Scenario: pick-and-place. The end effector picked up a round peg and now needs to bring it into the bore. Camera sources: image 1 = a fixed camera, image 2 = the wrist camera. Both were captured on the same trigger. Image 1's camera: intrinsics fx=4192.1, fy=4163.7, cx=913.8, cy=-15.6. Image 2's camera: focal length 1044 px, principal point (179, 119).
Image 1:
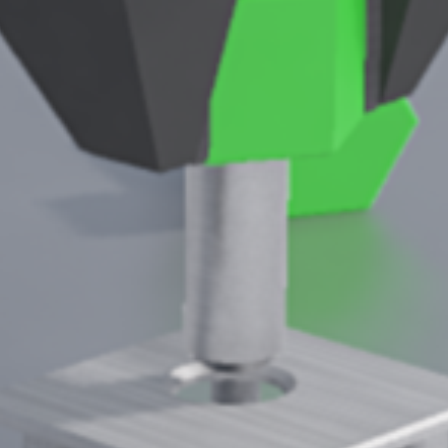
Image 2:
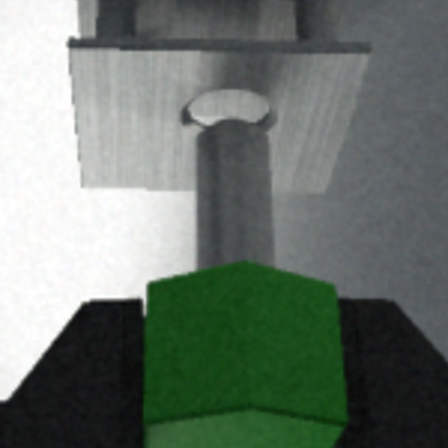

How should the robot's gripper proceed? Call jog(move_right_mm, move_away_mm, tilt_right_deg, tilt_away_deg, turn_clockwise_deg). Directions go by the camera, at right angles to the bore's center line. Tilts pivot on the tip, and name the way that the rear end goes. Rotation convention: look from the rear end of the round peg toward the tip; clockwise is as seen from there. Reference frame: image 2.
jog(-0.3, -0.2, 0, 0, 0)
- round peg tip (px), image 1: (234, 362)
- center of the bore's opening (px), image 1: (230, 382)
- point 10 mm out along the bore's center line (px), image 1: (231, 284)
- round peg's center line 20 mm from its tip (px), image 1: (237, 165)
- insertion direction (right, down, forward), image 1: [-0.05, 0.97, 0.24]
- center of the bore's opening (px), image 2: (229, 116)
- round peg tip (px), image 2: (231, 130)
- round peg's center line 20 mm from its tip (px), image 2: (236, 274)
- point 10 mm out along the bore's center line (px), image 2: (231, 184)
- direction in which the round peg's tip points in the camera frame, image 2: [0.00, -0.85, 0.53]
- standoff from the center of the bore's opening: 2.0 mm
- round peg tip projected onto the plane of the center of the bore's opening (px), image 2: (231, 117)
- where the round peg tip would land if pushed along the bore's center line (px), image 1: (234, 382)
